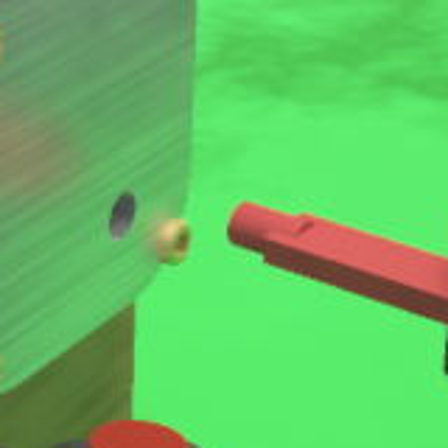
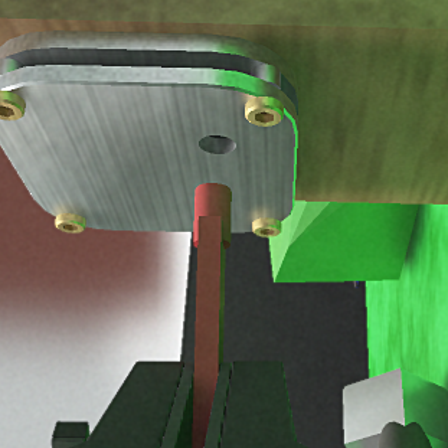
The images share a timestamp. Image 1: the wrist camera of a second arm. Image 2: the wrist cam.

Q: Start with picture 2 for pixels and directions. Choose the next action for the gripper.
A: Tilt the grasped part's rear end 3.4° towards the camera, pivoting on its tip. Shift the grasped part 7.5 mm away from the camera. Then push it straight in.
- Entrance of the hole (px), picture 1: (122, 215)
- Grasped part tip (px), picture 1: (238, 222)
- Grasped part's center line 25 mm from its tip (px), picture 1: (423, 283)
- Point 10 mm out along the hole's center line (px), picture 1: (192, 235)
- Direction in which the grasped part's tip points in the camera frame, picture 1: [-0.73, -0.25, 0.63]
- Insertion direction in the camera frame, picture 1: [-0.77, -0.22, 0.60]
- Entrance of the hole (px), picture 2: (217, 144)
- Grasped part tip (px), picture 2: (213, 190)
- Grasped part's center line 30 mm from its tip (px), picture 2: (209, 374)
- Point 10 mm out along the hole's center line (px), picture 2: (214, 197)
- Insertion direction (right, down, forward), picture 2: [0.02, -0.95, 0.30]
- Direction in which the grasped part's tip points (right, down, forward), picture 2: [0.00, -0.97, 0.24]
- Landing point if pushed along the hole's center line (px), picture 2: (216, 122)
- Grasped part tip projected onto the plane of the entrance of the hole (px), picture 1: (152, 199)
